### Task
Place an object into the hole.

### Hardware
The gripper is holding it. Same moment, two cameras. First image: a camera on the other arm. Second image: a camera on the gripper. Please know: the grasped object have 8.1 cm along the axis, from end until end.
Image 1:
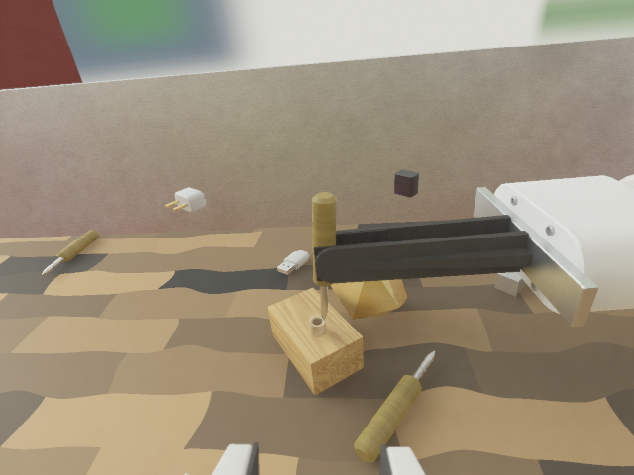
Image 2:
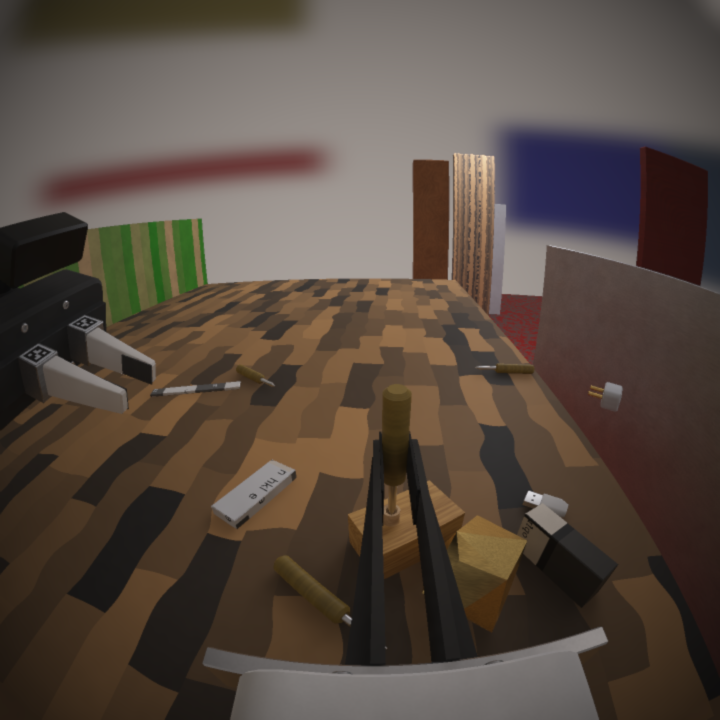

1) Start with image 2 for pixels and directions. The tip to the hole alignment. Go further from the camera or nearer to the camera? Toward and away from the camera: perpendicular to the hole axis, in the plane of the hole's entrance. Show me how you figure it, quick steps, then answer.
Image 2: tip at [391, 514], hole at [391, 509]
Image 1: tip at [324, 320], hole at [317, 320]
Let g be the gap along the axis, d the offset away from image 2's camera, and s the offset to the right in image 2
s ≈ 0.1 mm
In image 2 it looks -2.8 mm out along the axis: 0.69 g + 0.72 d = -2.8
In image 1 it looks 4.0 mm across the axis (right is positive): -0.99 d + 0.14 s = 4.0
Solving: g = 0.1 mm, d = -4.0 mm
=> Further
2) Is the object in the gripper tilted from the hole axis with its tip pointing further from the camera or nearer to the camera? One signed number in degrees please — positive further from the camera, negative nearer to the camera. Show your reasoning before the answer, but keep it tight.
Tip at [391, 514]
50 mm back along its center line: [394, 446]
If it were straight, that would be at [394, 441]
The difference has a component of 4.6 px nearer to the camera
At about 1.26 px/mm, that's 4.6 / 1.26 = 3.7 mm
Its rear end leans asin(3.7 / 50) = 4° that way, so its tip points further from the camera
=> 4
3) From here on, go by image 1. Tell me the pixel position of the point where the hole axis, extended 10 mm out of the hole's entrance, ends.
[316, 307]
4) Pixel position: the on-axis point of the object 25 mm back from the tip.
[324, 286]
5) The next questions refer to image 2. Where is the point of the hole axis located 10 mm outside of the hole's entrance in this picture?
[392, 497]
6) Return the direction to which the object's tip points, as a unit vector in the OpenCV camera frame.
[0.02, 0.90, 0.44]
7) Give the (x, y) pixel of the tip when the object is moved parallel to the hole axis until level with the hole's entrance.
[391, 515]
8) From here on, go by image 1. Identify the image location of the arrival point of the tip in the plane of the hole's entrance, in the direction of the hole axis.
[324, 320]
